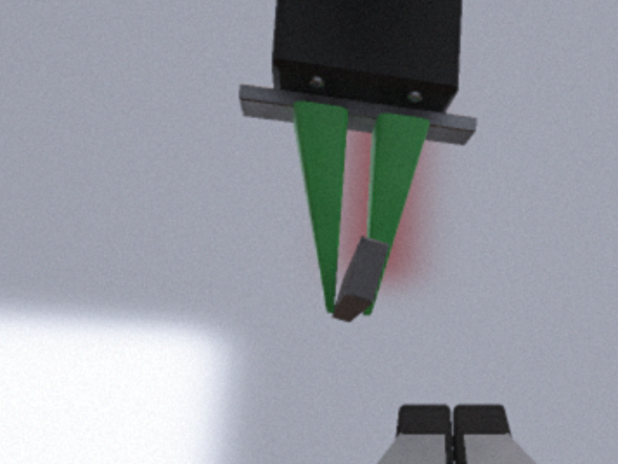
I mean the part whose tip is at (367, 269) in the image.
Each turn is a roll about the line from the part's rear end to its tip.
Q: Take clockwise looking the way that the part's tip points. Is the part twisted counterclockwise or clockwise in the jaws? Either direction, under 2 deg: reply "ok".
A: counterclockwise

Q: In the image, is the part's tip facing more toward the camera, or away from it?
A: toward

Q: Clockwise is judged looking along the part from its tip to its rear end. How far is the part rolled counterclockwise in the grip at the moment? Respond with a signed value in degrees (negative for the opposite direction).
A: -13

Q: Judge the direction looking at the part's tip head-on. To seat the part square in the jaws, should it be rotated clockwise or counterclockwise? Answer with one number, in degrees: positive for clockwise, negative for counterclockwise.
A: -13
